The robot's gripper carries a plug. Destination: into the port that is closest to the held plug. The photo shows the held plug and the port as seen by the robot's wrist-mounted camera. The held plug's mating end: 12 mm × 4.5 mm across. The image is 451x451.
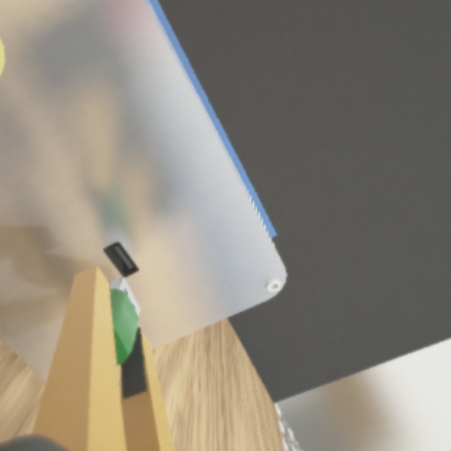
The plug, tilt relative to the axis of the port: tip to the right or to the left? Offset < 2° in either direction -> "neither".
Right
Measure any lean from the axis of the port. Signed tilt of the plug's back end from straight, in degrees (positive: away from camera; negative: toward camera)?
-19°
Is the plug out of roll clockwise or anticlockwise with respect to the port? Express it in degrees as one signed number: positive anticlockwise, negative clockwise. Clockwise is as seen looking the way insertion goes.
-4
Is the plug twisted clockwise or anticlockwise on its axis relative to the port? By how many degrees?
4° clockwise
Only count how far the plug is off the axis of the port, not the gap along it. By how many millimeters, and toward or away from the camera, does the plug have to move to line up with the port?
7.7 mm toward the camera.
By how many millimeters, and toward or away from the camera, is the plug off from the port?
7.7 mm away from the camera.
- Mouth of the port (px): (121, 260)
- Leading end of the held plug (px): (125, 295)
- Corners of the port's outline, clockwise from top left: (104, 249), (118, 242), (138, 270), (124, 276)
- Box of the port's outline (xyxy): [104, 242, 138, 276]
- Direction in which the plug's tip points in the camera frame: [0.18, -0.33, 0.93]
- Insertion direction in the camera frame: [0.00, -0.61, 0.79]
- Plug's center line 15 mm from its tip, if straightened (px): (127, 328)
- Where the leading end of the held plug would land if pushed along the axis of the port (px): (124, 279)
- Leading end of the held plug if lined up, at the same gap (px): (122, 275)
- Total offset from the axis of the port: 7.7 mm
